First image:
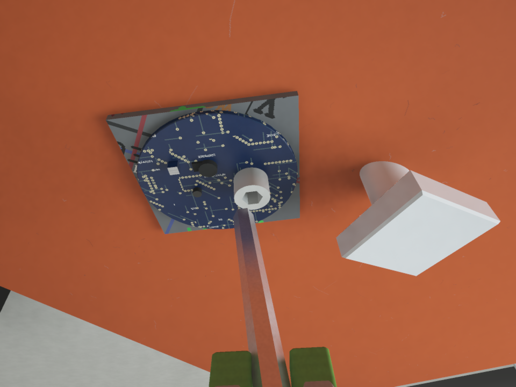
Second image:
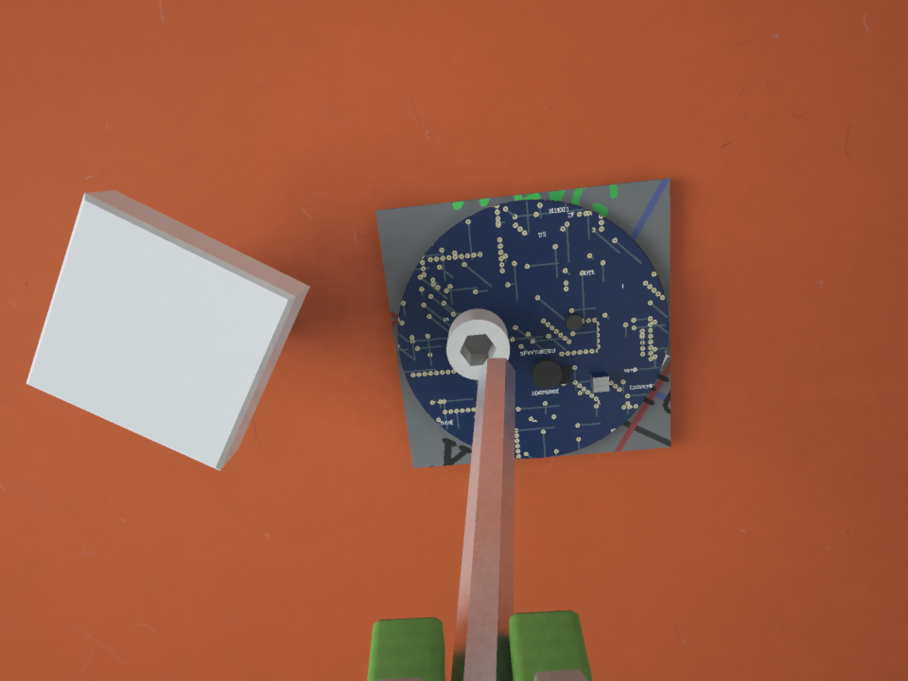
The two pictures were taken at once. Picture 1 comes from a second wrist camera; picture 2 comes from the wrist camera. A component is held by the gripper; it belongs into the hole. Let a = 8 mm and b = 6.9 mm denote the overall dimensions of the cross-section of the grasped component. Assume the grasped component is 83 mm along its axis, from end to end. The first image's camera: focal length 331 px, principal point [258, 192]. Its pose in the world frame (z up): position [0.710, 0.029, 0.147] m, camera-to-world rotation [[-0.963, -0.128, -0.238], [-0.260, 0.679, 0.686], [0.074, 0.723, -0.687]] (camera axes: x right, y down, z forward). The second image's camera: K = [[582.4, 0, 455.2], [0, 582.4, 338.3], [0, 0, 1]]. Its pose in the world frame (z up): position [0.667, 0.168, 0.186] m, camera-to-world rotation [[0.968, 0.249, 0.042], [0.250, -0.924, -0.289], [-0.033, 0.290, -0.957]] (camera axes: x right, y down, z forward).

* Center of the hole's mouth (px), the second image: [478, 350]
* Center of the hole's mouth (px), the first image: [252, 197]
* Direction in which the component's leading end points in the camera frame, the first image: [-0.13, -0.47, 0.87]
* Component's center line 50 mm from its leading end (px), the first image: [260, 317]

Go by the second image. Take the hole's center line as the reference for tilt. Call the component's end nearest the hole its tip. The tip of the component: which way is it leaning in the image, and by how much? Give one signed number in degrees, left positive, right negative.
-5°

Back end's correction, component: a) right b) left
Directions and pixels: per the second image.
a
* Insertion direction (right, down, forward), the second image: [0.03, -0.29, 0.96]
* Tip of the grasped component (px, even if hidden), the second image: [497, 369]
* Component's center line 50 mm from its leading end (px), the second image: [487, 570]

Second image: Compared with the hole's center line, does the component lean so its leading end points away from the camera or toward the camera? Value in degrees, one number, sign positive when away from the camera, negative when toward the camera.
-18
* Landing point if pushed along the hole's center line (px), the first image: [242, 196]

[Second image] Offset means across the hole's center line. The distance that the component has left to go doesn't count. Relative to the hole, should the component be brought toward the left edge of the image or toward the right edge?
It should be brought toward the left edge.

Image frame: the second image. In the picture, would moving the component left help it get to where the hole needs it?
Yes

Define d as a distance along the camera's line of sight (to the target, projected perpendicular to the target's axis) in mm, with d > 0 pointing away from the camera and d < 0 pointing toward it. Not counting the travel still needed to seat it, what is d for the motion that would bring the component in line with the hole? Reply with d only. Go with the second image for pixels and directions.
-1.5

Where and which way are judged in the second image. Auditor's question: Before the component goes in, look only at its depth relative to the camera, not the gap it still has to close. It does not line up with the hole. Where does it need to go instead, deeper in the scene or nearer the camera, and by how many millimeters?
Nearer the camera, 1.5 mm
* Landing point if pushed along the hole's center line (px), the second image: [495, 355]

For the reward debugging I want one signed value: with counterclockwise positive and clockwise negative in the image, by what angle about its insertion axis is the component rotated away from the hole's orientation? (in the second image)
-3°
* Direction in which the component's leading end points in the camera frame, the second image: [0.09, -0.57, 0.82]
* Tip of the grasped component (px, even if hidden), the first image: [243, 215]
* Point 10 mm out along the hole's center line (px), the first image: [253, 216]

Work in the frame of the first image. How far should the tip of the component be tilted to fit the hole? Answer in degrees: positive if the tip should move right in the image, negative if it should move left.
+4°

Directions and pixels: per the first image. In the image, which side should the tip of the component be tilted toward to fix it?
Right

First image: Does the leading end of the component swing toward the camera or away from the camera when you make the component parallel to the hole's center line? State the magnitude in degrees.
Toward, 18°

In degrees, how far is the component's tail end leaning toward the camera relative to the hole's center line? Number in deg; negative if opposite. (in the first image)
+18
